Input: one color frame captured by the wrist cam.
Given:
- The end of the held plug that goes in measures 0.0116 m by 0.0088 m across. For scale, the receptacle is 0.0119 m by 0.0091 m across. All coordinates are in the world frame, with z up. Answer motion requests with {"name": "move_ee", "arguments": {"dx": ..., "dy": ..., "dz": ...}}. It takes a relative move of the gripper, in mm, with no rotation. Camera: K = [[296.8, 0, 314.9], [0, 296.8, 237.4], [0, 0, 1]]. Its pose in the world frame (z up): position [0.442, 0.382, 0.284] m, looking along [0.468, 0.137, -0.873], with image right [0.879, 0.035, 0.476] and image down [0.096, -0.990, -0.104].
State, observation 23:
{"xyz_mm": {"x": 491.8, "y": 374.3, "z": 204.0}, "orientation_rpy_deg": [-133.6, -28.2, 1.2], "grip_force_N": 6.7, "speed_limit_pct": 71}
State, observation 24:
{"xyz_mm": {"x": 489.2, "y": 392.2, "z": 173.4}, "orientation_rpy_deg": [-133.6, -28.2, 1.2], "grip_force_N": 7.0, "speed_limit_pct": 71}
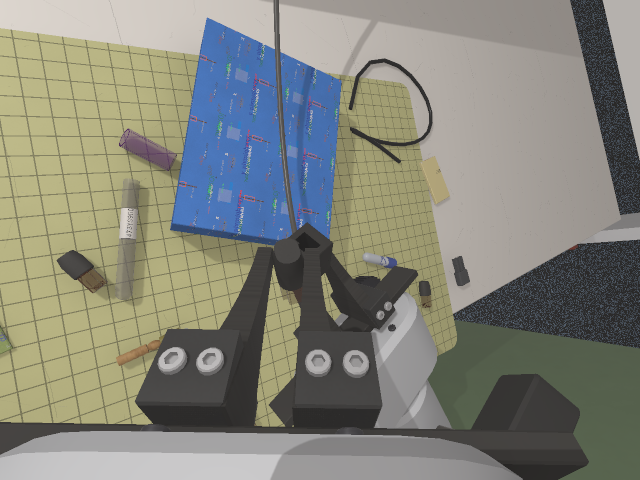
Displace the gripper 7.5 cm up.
{"name": "move_ee", "arguments": {"dx": 0.0, "dy": 0.0, "dz": 75.0}}
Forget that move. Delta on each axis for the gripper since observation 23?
{"x": -2.6, "y": 17.9, "z": -30.6}
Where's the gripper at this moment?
{"x": 489.2, "y": 392.2, "z": 173.4}
